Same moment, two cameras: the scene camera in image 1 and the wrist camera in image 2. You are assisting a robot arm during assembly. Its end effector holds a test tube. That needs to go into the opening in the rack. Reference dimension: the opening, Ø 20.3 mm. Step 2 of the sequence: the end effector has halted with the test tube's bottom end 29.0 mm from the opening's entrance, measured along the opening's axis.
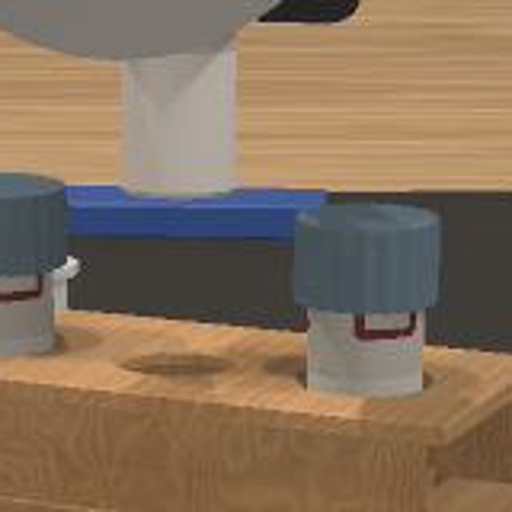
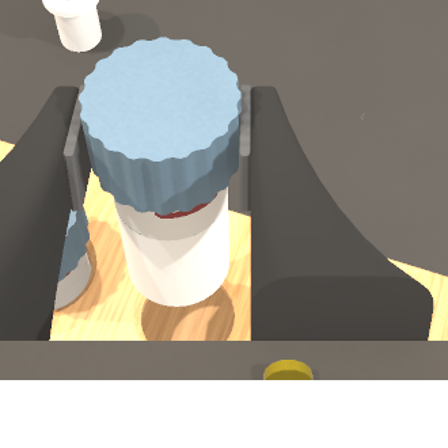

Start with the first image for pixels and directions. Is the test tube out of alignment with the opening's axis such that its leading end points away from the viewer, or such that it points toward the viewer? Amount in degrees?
4° toward
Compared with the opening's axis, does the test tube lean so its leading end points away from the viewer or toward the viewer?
toward
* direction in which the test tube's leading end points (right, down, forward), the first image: [0.00, 0.98, 0.21]
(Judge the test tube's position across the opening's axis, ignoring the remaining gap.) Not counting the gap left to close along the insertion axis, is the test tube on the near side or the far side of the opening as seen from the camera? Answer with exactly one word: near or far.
near
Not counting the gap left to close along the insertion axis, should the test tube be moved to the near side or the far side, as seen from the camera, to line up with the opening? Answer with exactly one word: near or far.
far
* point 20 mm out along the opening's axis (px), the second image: (181,273)
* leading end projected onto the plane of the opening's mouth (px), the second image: (187,322)
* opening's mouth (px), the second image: (187,313)
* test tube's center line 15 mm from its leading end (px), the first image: (178,103)
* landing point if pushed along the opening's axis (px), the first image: (177,362)
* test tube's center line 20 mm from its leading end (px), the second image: (172,204)
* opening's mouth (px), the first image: (177,359)
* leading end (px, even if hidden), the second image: (179,263)
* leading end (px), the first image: (177,193)
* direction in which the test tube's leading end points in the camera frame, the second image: [0.00, 0.62, 0.78]
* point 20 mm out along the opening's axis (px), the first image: (177,243)
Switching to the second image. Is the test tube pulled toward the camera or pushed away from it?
pulled
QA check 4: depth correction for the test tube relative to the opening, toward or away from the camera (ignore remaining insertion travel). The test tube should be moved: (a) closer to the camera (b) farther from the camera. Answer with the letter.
b
